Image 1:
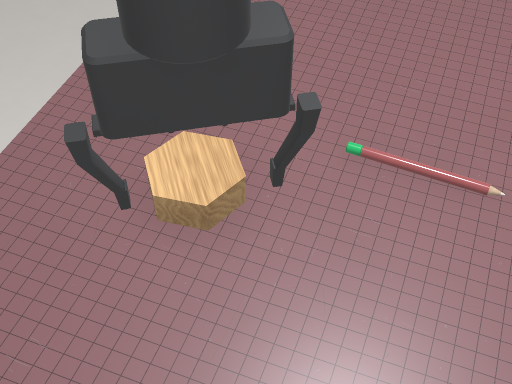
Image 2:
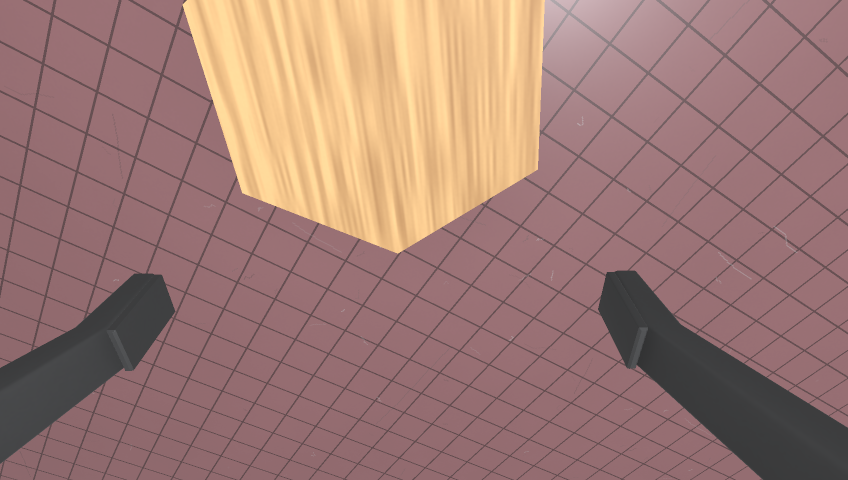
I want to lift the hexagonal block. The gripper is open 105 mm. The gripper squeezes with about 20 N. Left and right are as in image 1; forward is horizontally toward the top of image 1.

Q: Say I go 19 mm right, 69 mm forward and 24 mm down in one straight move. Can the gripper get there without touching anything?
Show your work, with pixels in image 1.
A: Path of the gripper's tip: [202, 192] to [230, 149]
Height above the table: 48 mm to 23 mm
After 53 mm, a finger hits the hexagonal block at [158, 175].
Answer: No
